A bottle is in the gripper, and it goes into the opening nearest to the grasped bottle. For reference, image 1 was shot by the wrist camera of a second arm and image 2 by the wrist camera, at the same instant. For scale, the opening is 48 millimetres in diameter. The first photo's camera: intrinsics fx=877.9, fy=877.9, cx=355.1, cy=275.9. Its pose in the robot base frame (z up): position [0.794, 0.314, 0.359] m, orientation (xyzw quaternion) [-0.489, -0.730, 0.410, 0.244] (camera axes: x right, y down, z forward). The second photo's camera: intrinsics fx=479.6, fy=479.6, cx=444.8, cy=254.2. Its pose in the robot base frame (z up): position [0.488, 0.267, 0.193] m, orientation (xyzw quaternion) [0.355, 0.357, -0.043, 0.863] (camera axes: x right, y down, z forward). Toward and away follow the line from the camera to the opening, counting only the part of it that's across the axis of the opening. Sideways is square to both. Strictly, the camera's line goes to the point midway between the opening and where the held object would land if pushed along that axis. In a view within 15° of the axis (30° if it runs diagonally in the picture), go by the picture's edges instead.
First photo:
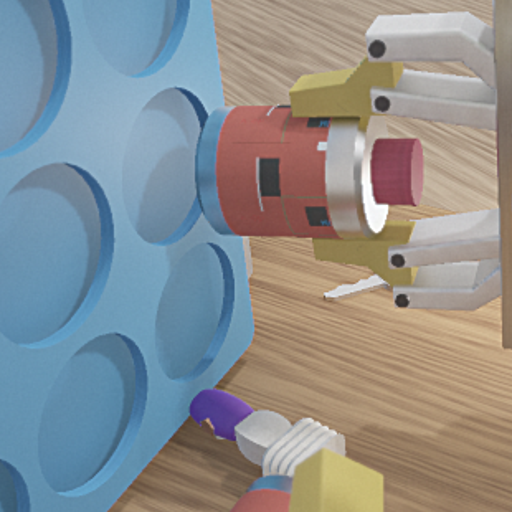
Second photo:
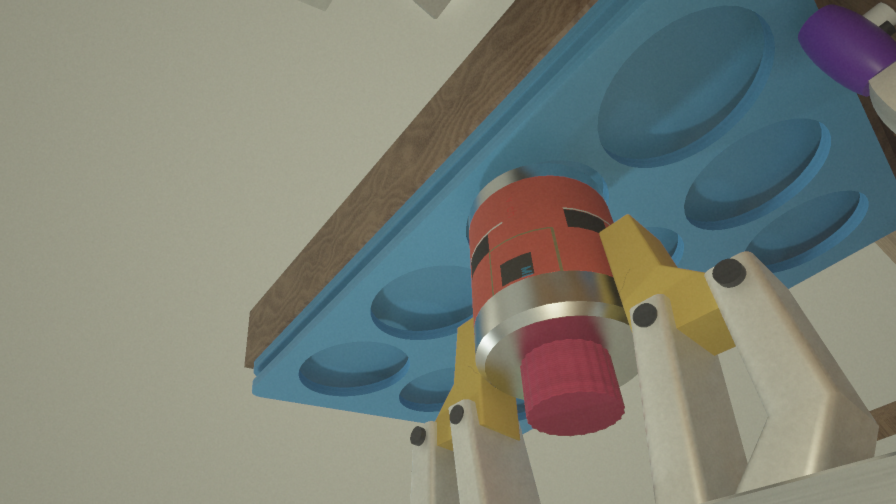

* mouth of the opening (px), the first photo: (172, 167)
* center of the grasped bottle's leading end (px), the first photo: (219, 171)
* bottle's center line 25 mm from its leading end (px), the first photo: (295, 171)
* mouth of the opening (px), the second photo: (537, 219)
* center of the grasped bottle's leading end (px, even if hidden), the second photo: (535, 215)
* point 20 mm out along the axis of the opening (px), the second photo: (557, 265)
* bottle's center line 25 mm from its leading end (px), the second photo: (547, 278)
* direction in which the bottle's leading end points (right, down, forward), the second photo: [0.00, -0.71, 0.70]
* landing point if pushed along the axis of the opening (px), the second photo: (526, 195)
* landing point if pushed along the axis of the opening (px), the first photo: (195, 167)

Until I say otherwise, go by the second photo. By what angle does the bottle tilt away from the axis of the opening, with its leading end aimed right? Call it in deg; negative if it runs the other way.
+7.9

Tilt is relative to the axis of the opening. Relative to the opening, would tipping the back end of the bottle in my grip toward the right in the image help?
Yes

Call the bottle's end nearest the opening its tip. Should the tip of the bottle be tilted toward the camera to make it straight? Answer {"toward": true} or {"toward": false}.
{"toward": true}

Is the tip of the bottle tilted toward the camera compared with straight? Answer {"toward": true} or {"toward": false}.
{"toward": false}

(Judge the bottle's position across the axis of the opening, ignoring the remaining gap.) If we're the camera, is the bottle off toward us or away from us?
toward us

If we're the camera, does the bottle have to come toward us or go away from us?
away from us
